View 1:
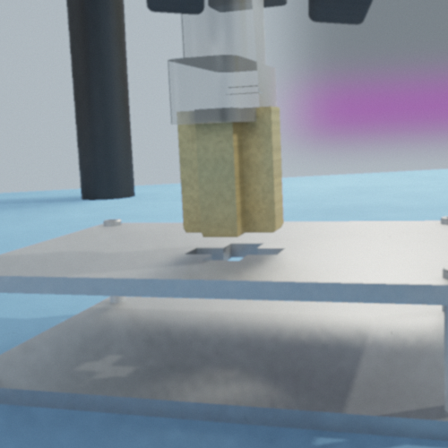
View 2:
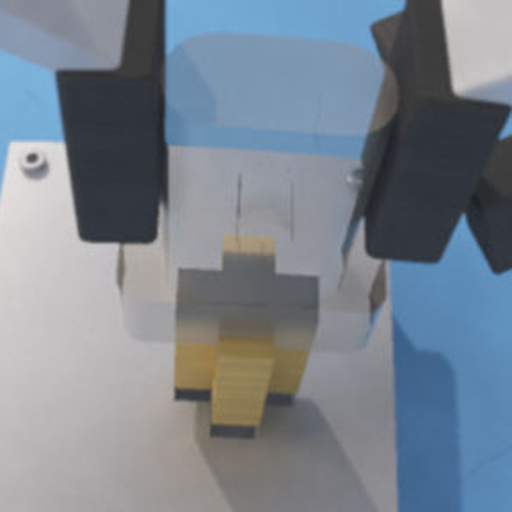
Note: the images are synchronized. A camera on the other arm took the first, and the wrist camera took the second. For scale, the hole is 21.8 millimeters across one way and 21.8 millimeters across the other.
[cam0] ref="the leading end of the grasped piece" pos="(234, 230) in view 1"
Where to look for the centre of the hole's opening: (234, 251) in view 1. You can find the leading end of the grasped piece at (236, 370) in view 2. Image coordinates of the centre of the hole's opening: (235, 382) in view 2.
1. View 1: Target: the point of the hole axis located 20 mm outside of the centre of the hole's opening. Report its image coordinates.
(230, 163)
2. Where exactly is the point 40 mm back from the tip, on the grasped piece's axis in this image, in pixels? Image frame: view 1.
(225, 50)
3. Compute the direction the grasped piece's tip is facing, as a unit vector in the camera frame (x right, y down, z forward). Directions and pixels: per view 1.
[0.05, 0.99, 0.14]
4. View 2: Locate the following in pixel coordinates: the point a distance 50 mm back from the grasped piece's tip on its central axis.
(261, 208)
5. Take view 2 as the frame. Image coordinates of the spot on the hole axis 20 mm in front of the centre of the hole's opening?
(242, 331)
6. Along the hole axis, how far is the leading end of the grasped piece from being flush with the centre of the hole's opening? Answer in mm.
4.9 mm
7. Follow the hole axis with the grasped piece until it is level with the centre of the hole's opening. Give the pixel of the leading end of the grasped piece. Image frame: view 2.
(234, 382)
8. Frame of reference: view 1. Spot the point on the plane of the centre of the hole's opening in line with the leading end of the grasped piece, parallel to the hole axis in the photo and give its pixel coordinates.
(235, 251)
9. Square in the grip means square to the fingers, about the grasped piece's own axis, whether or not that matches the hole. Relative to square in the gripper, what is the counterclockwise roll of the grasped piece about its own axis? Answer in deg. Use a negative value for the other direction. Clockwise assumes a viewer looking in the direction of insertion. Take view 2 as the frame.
0
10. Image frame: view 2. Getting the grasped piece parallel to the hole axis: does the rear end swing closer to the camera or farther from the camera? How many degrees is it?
0°
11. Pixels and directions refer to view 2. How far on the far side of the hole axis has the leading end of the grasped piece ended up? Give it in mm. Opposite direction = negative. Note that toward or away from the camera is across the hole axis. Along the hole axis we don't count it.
0.0
